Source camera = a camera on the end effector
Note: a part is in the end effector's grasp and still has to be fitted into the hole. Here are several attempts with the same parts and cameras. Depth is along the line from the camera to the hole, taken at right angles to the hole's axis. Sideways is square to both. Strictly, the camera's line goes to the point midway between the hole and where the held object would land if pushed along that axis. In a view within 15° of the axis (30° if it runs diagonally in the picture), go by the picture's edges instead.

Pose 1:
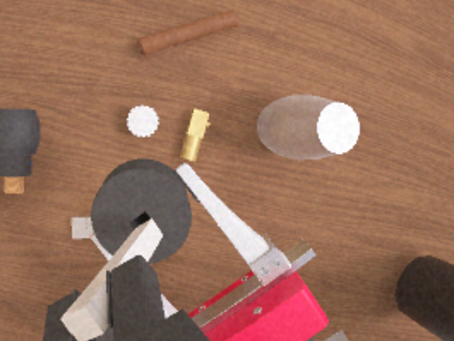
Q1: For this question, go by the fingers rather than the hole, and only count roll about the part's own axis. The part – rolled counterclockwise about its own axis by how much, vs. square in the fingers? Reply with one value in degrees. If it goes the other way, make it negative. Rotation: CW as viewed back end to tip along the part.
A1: 0
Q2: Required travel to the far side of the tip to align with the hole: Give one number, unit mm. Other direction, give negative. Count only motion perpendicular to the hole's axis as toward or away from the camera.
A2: 1

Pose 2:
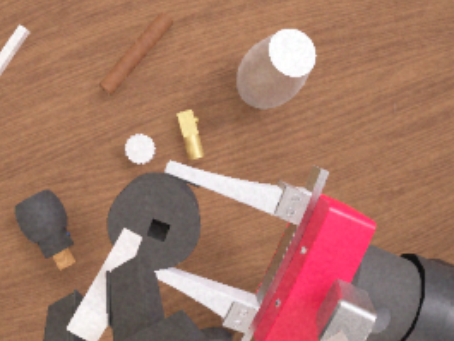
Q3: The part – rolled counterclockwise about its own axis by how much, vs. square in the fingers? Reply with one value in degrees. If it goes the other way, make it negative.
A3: 28
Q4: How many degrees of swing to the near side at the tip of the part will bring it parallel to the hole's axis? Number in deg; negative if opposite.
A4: 1

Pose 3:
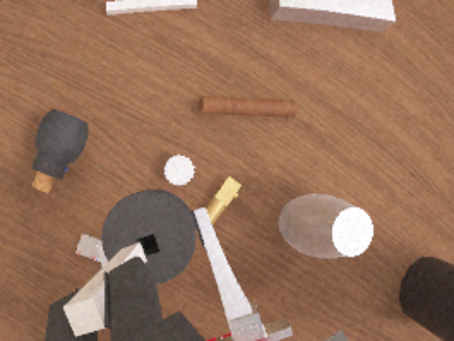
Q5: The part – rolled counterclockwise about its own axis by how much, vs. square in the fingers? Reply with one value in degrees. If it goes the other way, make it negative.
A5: -11
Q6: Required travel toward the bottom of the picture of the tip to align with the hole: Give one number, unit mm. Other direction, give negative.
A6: -1
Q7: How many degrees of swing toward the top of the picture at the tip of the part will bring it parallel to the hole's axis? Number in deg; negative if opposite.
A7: -1

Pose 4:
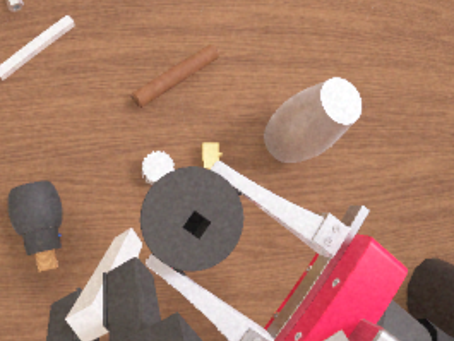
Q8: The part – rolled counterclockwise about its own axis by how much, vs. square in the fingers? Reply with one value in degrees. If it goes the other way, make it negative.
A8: 0
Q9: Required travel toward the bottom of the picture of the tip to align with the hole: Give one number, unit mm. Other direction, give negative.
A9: -8
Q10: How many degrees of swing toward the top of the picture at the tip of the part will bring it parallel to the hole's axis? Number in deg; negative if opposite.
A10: -10

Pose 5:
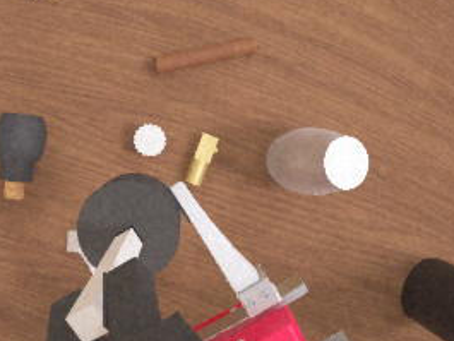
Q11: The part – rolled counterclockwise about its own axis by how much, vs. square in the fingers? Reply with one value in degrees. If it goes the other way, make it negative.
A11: 0
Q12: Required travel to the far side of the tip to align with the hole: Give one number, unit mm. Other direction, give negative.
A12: 0
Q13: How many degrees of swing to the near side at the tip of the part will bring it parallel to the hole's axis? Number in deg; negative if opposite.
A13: 0

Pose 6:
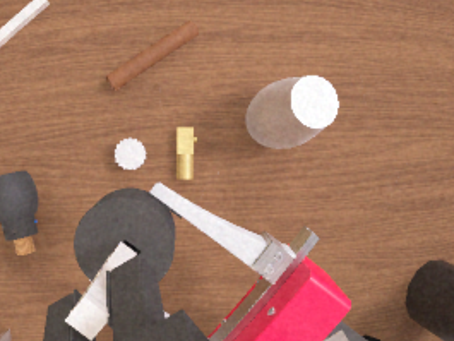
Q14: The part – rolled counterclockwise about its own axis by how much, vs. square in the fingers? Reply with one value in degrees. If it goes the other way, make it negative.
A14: 20
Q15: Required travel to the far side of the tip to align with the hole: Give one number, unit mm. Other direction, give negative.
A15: 0
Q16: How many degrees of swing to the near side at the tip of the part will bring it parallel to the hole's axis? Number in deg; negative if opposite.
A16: 6

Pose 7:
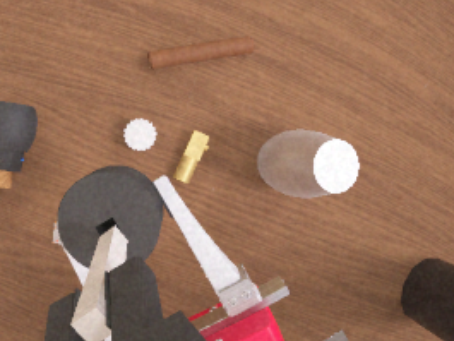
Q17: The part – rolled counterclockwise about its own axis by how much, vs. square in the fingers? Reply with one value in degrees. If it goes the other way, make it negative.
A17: 5
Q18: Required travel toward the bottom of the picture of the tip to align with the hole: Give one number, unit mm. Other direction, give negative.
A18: -3
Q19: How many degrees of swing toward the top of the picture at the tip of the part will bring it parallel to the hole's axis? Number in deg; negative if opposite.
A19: -1
